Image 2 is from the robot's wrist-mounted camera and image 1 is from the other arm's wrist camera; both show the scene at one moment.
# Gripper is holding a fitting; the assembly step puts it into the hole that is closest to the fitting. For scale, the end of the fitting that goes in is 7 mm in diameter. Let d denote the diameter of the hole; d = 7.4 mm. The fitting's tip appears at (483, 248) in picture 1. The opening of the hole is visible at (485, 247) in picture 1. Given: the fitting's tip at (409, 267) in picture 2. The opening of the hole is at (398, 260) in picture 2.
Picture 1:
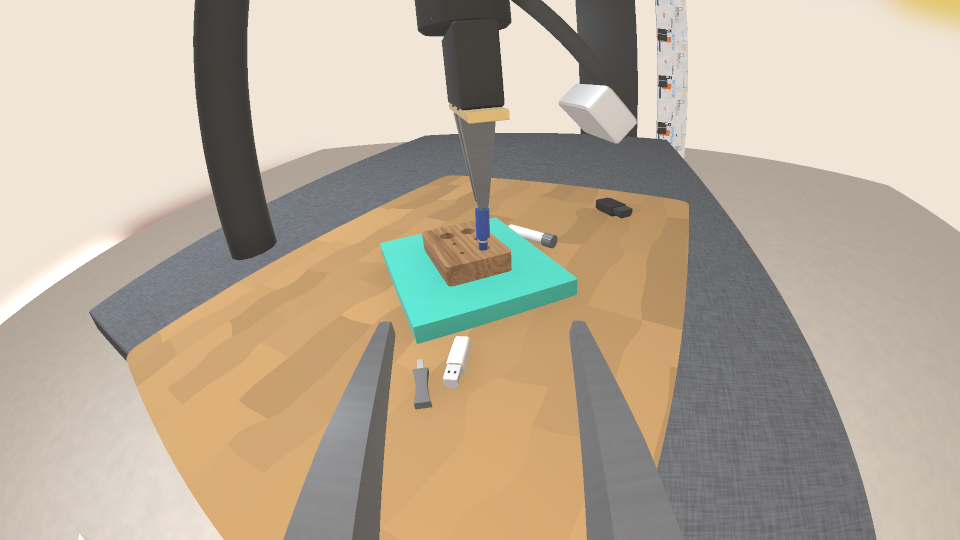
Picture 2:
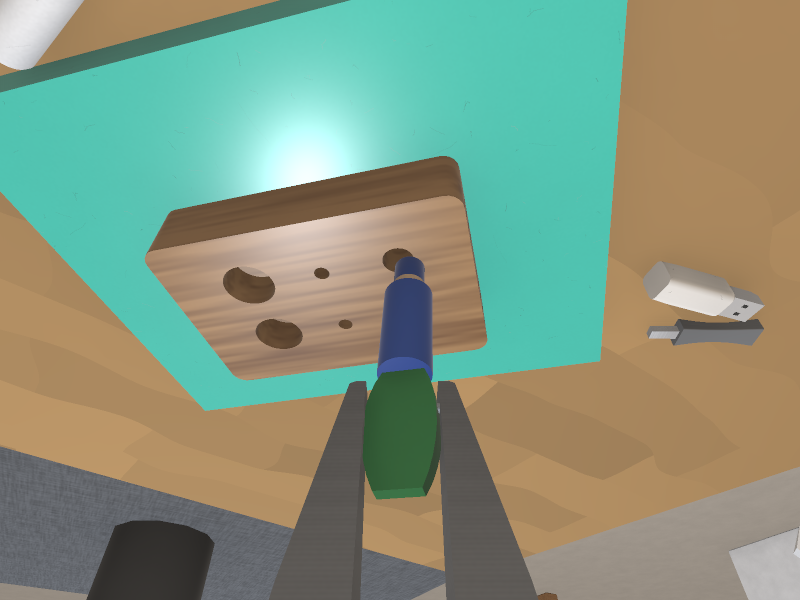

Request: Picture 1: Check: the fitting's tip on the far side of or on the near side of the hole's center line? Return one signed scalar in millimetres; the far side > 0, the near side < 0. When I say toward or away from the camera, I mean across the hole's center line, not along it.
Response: -3.0
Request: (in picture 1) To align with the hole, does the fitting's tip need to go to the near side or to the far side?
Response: Far side
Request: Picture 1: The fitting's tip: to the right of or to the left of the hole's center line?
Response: Left
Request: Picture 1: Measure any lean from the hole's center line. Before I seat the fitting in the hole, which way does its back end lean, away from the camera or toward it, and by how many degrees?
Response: Away from the camera, by 2 degrees.
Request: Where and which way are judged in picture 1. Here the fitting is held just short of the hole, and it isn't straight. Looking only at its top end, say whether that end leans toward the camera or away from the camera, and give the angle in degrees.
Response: Away from the camera, 2°
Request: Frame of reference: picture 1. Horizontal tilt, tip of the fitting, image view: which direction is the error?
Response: Left
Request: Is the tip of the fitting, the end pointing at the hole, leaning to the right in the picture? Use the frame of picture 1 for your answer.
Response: No
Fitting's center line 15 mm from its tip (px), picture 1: (482, 230)
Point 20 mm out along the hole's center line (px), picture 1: (483, 223)
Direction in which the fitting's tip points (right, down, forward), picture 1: [0.03, 0.90, 0.43]
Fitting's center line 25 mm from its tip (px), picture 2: (406, 347)
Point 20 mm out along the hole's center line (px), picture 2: (396, 325)
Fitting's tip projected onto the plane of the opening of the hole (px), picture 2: (409, 266)
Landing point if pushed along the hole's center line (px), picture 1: (483, 249)
